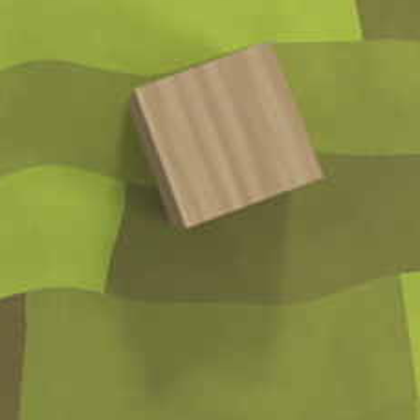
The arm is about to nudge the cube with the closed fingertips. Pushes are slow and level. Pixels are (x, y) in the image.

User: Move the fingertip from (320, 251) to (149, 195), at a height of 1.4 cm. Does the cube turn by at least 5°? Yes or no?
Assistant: Yes
